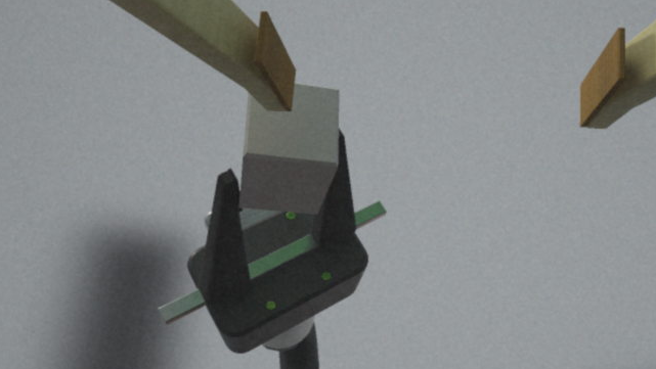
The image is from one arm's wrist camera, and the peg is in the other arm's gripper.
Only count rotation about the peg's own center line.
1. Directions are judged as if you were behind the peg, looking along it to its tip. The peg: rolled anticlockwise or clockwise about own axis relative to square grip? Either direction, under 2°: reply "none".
Anticlockwise
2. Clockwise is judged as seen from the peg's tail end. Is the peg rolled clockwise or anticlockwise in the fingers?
Anticlockwise
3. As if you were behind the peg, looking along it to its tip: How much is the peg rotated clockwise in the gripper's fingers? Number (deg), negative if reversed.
-31
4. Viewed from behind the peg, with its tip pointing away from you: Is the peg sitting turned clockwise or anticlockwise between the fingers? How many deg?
31° anticlockwise
